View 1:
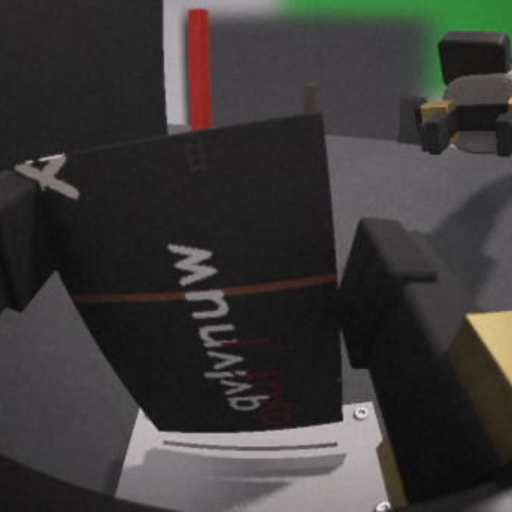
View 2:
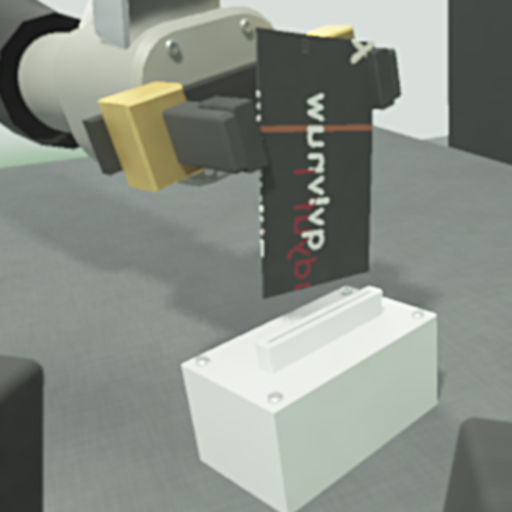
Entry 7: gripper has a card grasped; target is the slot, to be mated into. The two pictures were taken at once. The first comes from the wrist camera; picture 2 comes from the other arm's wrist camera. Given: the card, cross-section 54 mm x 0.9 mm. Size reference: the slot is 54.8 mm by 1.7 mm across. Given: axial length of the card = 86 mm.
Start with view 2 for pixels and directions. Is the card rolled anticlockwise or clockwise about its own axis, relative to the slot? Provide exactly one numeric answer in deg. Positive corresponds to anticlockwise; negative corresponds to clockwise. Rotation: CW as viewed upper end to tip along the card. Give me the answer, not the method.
0.1
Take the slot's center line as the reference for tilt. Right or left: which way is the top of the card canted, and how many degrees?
Right, 5.2 degrees
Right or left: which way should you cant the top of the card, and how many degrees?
Left, 5.2 degrees
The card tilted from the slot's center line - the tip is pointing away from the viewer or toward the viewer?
Toward
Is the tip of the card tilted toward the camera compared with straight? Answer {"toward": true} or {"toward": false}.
{"toward": true}
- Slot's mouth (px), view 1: [249, 448]
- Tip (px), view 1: [247, 431]
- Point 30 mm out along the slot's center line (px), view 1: [244, 401]
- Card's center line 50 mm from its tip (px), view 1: [198, 316]
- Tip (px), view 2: [320, 284]
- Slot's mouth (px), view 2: [323, 314]
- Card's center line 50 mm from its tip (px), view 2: [320, 146]
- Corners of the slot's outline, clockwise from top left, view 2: [267, 341], [368, 290], [371, 291], [270, 342]
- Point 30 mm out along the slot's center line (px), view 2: [316, 240]
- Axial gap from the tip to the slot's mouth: 12.6 mm
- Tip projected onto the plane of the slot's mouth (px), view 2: [322, 314]
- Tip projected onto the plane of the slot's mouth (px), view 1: [249, 448]
